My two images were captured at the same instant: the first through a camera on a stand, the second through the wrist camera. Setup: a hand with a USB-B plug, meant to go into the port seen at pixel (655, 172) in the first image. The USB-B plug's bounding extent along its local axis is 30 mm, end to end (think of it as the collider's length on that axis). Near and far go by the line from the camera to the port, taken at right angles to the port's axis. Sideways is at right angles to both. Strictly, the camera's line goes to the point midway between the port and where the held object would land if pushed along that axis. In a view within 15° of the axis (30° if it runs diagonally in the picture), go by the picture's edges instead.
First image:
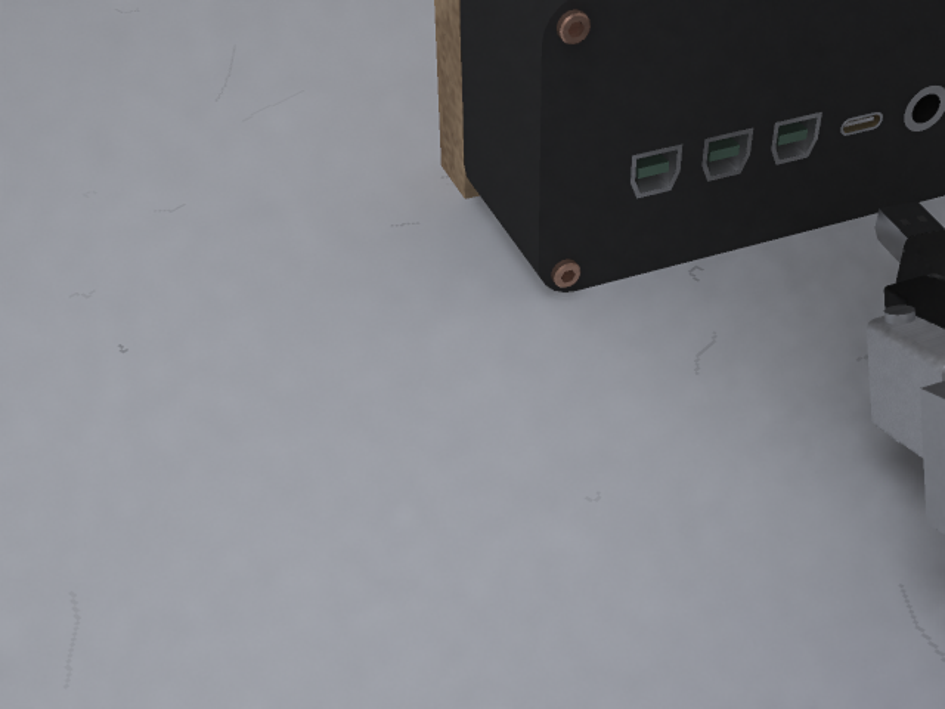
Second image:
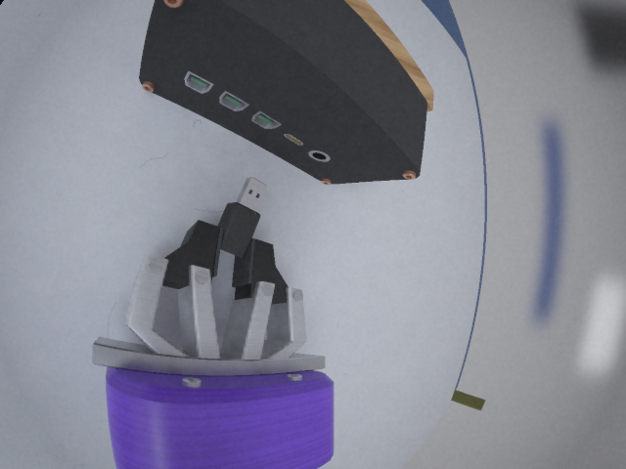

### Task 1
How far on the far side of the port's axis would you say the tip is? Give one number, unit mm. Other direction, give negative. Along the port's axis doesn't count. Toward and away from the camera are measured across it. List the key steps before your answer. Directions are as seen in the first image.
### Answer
The first image: tip at [894, 220], port at [655, 172]
The second image: tip at [255, 182], port at [197, 83]
Let g be the gap along the axis, d the offset away from the first image's camera, and s the offset downward in the first image
s ≈ -23.5 mm
In the first image it looks 37.4 mm out along the axis: 0.68 g + 0.73 d + 0.05 s = 37.4
In the second image it looks 39.5 mm across the axis (right is positive): 0.68 d - 0.73 s = 39.5
Solving: g = 21.5 mm, d = 32.9 mm
So: 32.9
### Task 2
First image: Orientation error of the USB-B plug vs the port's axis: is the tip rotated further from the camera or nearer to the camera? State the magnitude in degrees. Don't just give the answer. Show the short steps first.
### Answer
Tip at [894, 220]
10 mm back along its center line: [922, 249]
If it were straight, that would be at [926, 248]
The difference has a component of 2.3 px nearer to the camera
At about 3.37 px/mm, that's 2.3 / 3.37 = 0.7 mm
Its tail end leans asin(0.7 / 10) = 4° that way, so its tip points further from the camera
So: further, 4 deg
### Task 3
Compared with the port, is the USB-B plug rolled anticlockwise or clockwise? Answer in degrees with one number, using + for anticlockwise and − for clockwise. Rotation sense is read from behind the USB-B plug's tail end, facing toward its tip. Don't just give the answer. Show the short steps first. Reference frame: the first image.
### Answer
Across its tip, its midline runs from [874, 224] to [913, 216]
Matched to the port, that would run from [874, 224] to [913, 216]
So it's rolled about 0°
So: 0
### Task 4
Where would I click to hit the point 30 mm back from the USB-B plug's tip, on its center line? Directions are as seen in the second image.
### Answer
[226, 251]
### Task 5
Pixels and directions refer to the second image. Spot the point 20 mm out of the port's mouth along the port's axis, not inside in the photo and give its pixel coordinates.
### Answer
[171, 131]
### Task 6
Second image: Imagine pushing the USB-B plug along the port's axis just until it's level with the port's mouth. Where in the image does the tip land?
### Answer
[272, 137]
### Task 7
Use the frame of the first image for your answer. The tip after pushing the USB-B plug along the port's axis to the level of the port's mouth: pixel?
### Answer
[829, 164]
